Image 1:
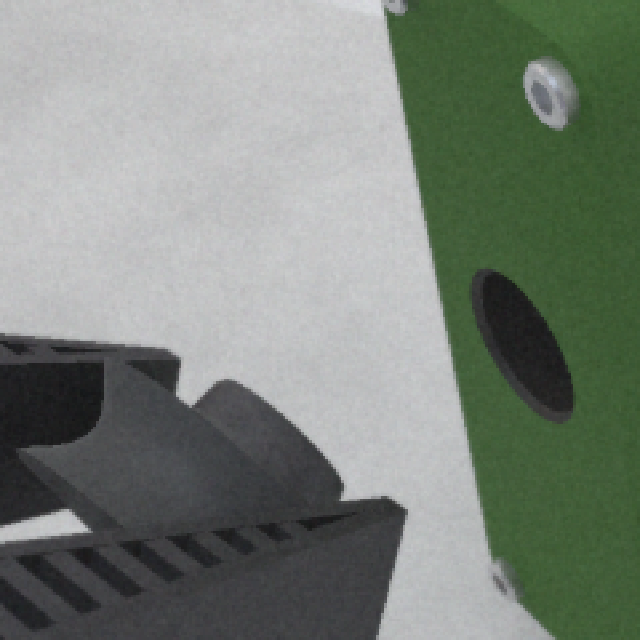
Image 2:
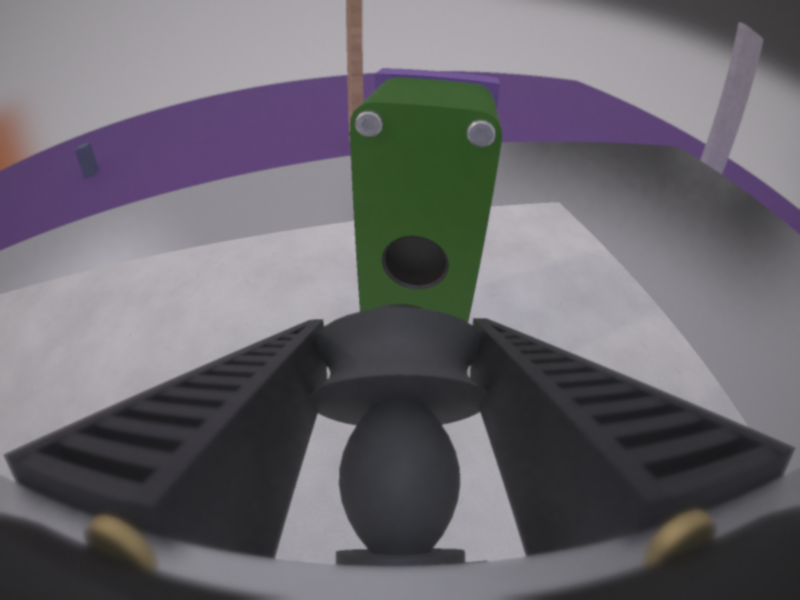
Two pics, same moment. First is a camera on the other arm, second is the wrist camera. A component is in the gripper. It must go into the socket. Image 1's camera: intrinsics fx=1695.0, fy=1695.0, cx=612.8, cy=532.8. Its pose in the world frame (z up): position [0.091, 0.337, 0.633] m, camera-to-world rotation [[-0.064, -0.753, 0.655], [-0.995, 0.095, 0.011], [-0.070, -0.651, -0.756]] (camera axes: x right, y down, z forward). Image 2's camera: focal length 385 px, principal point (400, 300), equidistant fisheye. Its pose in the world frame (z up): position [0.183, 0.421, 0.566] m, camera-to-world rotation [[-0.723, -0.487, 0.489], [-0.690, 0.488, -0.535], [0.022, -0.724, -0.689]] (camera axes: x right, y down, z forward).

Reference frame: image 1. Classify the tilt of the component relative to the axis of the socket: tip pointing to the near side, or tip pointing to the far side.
Near side

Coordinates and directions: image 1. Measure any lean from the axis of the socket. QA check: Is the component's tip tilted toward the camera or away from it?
The tip is tilted 3° toward the camera.

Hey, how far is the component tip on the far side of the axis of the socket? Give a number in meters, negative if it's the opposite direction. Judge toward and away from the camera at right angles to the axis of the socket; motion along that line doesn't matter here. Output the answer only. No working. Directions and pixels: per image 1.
-0.005

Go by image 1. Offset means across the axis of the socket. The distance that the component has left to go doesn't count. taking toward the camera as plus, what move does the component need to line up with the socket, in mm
-5 mm

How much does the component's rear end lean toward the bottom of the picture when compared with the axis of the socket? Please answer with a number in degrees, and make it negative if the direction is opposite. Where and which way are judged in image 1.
16

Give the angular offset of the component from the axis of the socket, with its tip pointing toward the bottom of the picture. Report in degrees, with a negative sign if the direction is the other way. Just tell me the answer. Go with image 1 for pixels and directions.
-16
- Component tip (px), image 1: (284, 435)
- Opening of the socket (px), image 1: (521, 347)
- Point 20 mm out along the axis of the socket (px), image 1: (385, 426)
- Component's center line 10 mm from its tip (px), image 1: (222, 500)
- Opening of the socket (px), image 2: (414, 264)
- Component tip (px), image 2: (398, 323)
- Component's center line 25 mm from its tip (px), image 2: (399, 426)
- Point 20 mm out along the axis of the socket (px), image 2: (405, 308)
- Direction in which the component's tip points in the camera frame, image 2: [-0.01, -0.84, 0.54]
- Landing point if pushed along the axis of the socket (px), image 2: (415, 246)
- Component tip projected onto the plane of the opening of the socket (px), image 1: (514, 304)
